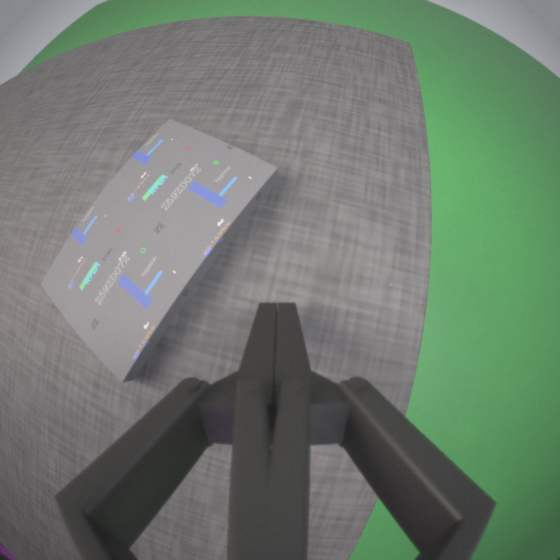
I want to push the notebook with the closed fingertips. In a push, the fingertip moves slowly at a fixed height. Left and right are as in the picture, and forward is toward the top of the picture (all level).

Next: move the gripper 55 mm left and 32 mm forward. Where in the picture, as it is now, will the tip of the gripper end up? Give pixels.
[169, 254]

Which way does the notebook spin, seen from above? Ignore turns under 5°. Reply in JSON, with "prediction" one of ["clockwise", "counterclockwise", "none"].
{"prediction": "none"}

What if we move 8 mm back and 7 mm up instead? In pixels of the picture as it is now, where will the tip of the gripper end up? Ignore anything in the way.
[277, 336]
